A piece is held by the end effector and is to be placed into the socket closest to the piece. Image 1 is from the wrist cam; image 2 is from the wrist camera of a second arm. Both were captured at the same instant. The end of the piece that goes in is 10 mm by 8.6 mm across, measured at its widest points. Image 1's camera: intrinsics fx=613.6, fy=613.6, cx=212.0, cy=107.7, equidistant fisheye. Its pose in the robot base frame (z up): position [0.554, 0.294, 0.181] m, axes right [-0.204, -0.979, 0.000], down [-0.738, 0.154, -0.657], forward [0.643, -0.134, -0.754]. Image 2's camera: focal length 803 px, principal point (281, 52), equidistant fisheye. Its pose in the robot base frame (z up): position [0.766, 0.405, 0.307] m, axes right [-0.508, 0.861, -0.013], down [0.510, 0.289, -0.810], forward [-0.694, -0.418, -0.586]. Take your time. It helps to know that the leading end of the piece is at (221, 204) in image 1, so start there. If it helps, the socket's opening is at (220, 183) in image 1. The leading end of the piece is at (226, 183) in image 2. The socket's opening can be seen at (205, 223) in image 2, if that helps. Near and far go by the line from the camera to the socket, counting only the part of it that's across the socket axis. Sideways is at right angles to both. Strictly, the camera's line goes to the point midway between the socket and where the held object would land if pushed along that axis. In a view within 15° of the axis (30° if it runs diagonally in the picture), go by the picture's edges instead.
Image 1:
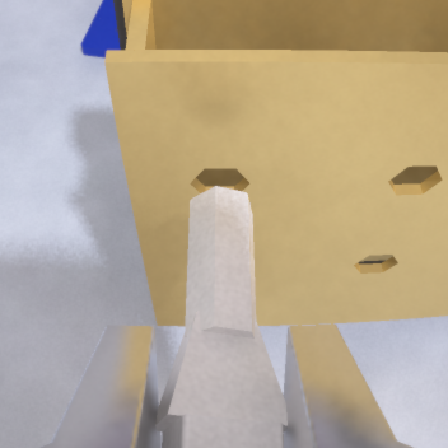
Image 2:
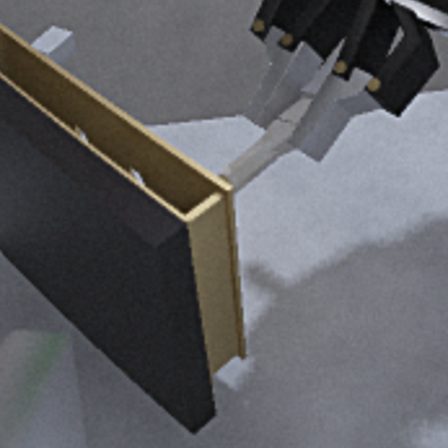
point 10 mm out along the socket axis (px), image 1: (220, 232)
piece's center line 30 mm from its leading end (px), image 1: (221, 396)
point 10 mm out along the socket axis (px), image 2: (224, 209)
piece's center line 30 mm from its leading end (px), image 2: (282, 137)
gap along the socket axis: 11.8 mm
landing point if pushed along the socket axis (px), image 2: (202, 201)
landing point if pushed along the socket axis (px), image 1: (221, 143)
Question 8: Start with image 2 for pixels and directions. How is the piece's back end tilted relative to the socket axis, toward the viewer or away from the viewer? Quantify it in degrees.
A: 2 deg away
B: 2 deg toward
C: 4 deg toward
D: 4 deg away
C
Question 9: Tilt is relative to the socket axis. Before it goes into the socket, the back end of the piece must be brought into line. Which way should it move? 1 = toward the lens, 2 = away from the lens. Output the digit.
2
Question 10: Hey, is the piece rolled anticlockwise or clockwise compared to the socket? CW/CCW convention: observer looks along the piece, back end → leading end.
clockwise
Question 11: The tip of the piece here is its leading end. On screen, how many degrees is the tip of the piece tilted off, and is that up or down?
2°, down
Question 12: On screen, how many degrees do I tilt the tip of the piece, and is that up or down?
2°, up
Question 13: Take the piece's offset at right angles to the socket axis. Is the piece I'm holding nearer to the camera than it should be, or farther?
It's nearer than it should be.
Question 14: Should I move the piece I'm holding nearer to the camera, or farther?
I should move it farther.
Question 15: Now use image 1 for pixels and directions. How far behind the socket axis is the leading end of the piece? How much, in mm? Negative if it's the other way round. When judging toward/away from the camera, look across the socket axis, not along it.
-11.7
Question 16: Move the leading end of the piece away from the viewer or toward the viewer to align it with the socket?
away
